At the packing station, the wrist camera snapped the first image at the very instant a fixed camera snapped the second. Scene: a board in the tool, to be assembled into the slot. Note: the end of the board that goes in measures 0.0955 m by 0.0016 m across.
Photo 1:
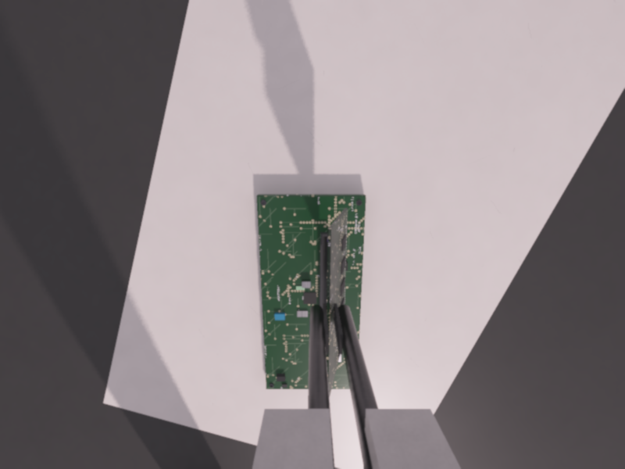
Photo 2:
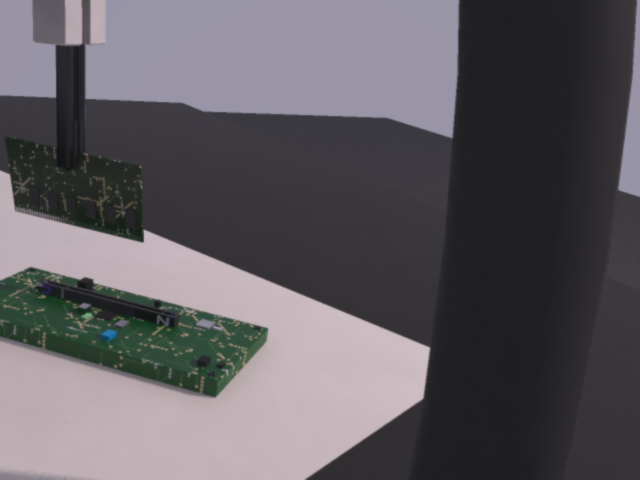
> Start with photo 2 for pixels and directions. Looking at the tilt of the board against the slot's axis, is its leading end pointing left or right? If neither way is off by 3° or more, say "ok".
Right

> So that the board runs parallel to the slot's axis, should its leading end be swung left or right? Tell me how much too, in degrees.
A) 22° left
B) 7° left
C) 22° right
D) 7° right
B

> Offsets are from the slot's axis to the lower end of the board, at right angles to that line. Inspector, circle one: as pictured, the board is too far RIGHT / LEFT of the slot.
Left

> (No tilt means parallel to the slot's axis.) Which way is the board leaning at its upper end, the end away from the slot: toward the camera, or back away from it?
Toward the camera

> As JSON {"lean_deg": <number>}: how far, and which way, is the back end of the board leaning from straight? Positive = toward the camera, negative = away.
{"lean_deg": 13}

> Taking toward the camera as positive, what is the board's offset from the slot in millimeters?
-25.1 mm
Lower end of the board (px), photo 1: [344, 278]
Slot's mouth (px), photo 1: [324, 293]
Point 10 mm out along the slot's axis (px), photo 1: [325, 299]
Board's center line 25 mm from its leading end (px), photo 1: [338, 295]
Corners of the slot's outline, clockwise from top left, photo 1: [322, 237], [327, 237], [326, 344], [321, 344]
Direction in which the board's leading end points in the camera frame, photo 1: [0.25, -0.26, 0.93]
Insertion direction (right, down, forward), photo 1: [0.00, -0.26, 0.97]
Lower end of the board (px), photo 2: [78, 226]
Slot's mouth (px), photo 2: [106, 297]
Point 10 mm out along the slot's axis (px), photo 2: [107, 283]
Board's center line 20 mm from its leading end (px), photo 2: [75, 199]
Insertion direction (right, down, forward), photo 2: [-0.15, 0.94, 0.30]
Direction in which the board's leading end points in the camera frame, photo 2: [-0.08, 0.85, 0.52]
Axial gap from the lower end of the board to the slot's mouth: 39.2 mm
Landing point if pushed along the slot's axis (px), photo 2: [75, 281]
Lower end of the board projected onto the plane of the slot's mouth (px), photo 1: [339, 258]
